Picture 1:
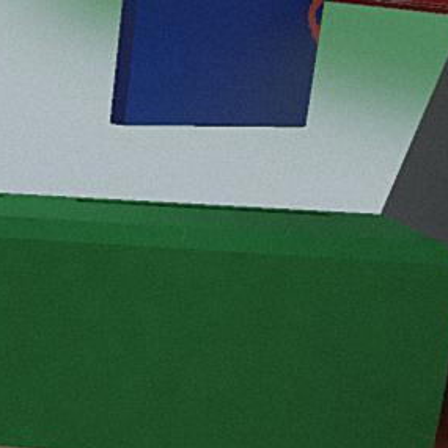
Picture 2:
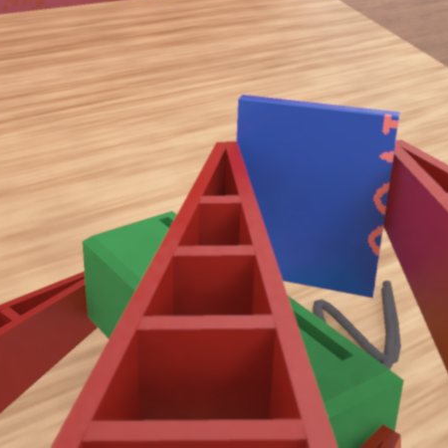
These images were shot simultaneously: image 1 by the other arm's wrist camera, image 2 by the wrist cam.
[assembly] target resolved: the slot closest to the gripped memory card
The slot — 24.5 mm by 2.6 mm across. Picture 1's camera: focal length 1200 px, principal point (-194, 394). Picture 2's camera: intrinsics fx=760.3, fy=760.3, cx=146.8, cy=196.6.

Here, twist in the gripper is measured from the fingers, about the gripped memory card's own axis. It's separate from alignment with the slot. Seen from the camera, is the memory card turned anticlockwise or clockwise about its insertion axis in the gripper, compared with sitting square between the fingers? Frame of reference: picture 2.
Clockwise

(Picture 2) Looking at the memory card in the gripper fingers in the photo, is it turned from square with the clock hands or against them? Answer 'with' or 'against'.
with

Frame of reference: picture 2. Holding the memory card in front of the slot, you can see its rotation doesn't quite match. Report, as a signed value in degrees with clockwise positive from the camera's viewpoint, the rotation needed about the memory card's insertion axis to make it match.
+37 degrees

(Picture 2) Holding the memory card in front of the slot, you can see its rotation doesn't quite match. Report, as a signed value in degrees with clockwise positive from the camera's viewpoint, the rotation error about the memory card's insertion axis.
-37 degrees

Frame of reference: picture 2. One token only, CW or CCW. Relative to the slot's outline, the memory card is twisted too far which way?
CCW
